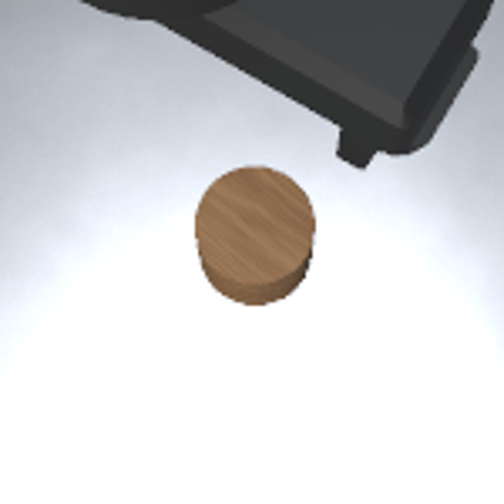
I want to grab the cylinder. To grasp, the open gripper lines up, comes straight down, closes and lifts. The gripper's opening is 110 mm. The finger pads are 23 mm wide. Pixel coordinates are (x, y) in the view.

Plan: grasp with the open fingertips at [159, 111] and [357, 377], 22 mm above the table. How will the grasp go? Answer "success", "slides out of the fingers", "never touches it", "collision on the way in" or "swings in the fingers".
success
